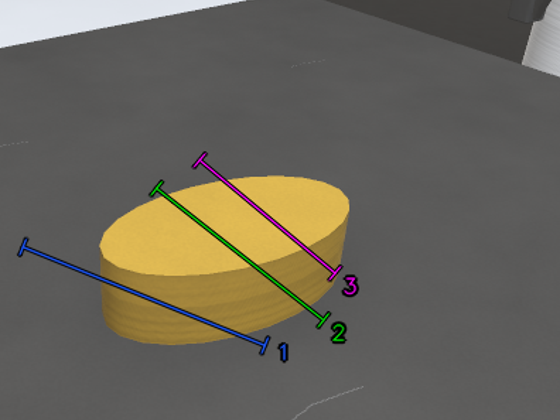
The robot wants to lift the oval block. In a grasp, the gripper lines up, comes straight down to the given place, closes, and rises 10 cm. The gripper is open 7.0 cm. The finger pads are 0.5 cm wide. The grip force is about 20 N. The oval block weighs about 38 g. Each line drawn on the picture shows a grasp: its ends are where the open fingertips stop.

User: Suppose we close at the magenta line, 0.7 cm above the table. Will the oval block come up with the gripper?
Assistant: No
